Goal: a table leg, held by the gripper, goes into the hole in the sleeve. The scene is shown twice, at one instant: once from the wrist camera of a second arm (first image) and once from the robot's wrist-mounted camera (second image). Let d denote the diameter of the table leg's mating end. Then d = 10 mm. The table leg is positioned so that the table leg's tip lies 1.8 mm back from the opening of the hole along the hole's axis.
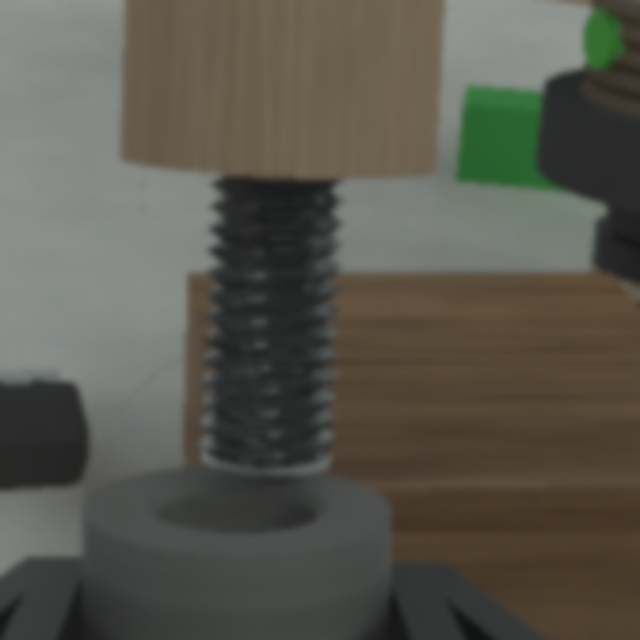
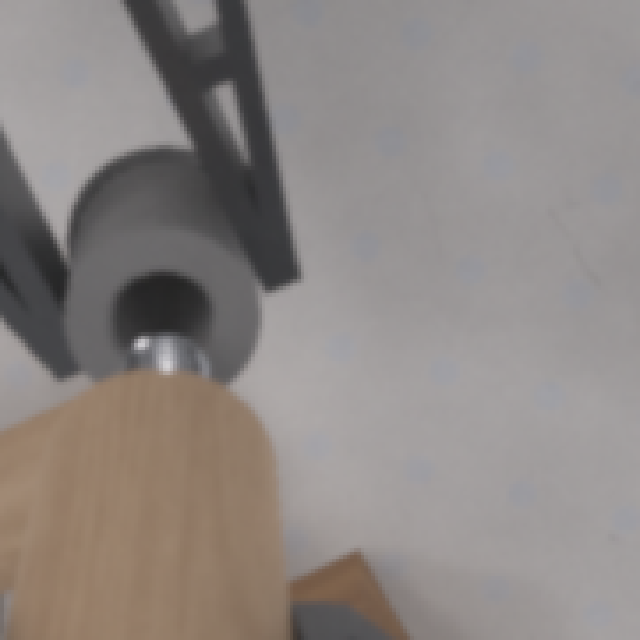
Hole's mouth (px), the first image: (237, 505)
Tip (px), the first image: (265, 462)
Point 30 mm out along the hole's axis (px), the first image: (244, 78)
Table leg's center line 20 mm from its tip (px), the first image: (277, 192)
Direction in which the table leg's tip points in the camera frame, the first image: [-0.04, 0.99, 0.12]
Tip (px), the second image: (165, 373)
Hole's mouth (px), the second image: (163, 321)
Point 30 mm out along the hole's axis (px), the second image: (161, 457)
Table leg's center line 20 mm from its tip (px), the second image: (160, 464)
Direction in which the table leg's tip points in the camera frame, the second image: [0.03, -0.39, 0.92]
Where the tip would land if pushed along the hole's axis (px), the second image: (165, 365)
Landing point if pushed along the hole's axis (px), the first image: (265, 486)

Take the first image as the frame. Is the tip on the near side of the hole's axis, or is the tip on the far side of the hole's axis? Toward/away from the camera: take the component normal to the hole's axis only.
Far side

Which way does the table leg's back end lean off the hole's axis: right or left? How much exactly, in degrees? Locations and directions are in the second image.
Left, 1°

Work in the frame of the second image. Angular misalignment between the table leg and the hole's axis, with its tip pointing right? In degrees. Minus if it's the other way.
1
